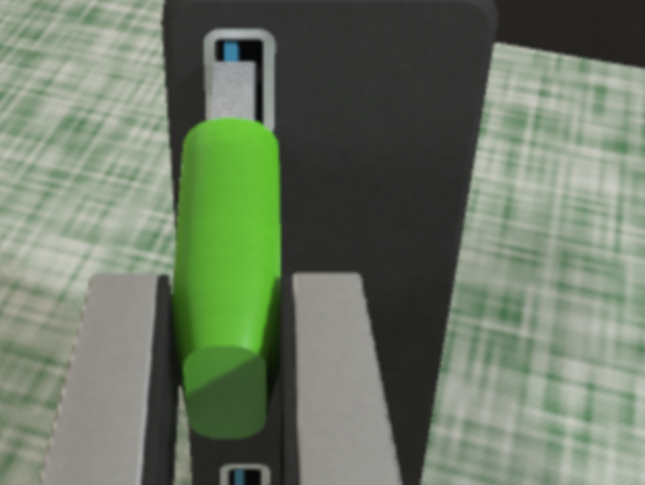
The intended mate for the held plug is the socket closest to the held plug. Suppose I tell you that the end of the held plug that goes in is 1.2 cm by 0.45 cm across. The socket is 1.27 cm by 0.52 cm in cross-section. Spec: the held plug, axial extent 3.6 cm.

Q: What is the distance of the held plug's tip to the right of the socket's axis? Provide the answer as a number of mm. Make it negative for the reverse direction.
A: -1
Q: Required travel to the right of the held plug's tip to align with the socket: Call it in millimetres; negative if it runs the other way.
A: 1
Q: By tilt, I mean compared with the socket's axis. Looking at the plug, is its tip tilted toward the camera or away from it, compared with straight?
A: toward
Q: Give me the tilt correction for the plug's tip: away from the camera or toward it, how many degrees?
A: Away from the camera, 2.6°
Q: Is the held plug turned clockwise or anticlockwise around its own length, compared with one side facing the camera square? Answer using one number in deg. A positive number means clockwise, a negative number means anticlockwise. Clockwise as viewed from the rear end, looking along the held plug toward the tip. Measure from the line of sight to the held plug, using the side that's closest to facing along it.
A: -2.2
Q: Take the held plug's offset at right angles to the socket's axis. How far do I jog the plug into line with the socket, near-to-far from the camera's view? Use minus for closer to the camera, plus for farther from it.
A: -2 mm
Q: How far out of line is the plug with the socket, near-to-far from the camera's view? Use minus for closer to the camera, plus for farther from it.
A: +2 mm
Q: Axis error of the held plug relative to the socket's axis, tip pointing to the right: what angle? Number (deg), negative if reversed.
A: 0.1
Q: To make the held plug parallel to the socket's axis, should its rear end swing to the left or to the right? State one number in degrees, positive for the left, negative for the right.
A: -0.1
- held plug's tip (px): (234, 103)
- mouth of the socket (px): (239, 86)
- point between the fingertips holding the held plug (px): (227, 326)
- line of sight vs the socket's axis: 38.1 degrees
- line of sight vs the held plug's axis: 41.7 degrees
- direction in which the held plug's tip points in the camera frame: [0.00, -0.65, 0.76]
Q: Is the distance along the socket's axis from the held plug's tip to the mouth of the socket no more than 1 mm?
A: yes
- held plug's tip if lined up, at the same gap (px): (239, 88)
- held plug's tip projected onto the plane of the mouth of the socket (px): (234, 100)
